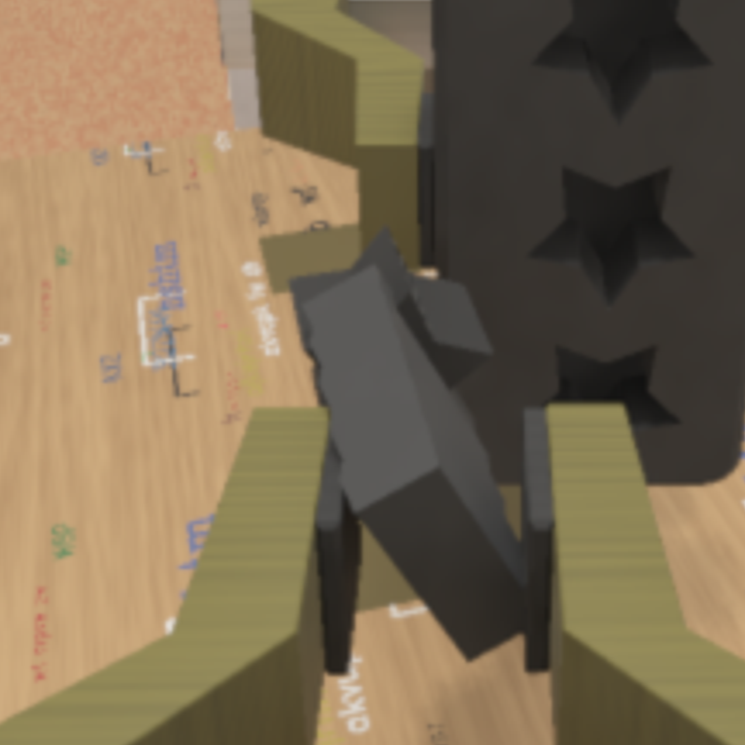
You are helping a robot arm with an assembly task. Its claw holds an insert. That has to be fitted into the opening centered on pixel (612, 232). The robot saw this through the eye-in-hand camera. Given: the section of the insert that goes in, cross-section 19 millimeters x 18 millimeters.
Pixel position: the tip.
(372, 304)
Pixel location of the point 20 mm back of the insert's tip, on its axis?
(405, 409)
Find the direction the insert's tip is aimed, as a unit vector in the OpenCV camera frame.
[-0.25, -0.46, 0.85]
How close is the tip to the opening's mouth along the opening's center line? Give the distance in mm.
10.9 mm
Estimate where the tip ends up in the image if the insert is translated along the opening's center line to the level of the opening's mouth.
(379, 254)
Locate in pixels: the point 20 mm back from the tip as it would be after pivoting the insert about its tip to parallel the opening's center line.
(358, 414)
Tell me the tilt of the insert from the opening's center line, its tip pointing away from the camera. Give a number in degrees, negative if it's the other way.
0
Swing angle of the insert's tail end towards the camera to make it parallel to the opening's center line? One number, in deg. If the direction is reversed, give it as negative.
0
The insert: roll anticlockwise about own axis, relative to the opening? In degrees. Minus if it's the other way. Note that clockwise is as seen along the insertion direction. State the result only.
26
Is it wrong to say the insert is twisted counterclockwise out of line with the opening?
No
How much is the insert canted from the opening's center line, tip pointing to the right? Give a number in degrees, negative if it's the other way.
-13
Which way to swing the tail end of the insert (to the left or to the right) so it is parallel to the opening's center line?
Left
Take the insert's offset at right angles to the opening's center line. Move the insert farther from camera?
No
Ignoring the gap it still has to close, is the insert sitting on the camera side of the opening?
No
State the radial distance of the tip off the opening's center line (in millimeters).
26.8
